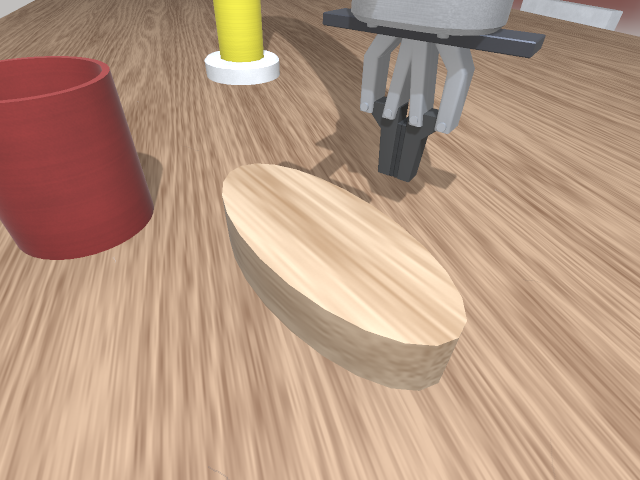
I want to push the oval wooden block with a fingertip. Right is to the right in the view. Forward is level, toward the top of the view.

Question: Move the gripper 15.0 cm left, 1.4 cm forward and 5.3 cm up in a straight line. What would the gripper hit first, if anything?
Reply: Nothing
